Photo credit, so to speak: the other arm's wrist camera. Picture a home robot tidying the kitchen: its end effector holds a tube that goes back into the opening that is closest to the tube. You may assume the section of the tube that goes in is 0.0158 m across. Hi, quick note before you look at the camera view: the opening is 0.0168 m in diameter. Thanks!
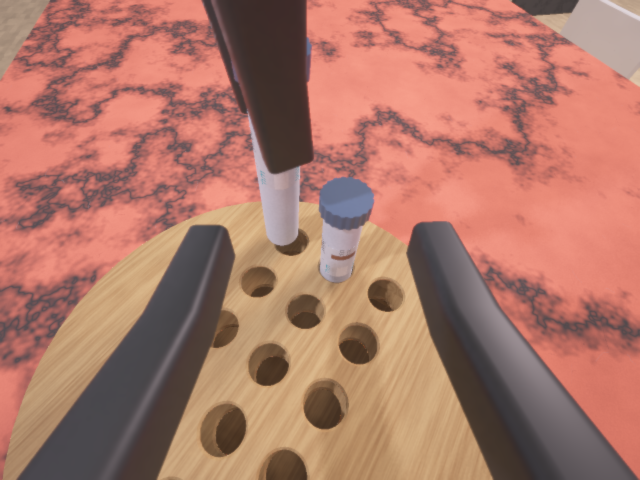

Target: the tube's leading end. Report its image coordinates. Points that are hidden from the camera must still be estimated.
(282, 232)

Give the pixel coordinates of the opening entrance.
(291, 241)

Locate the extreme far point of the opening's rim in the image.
(290, 228)

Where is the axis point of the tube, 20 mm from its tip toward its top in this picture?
(281, 210)

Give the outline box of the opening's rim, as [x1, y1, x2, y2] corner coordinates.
[275, 228, 307, 255]

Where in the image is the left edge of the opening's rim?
(275, 242)

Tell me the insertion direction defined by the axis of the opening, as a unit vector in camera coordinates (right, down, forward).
[-0.03, 0.56, 0.83]

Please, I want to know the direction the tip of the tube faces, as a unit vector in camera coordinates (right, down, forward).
[-0.08, 0.47, 0.88]

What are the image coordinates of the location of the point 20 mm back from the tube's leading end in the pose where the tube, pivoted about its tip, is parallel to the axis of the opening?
(279, 206)

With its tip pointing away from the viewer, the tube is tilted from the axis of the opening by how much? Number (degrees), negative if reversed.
6

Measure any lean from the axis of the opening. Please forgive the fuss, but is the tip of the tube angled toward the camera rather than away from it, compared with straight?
No

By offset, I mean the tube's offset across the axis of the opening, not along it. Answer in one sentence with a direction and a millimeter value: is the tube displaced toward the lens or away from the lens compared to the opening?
It is displaced 2 mm away from the lens.

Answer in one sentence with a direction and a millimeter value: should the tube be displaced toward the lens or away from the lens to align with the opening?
It should be displaced 2 mm toward the lens.
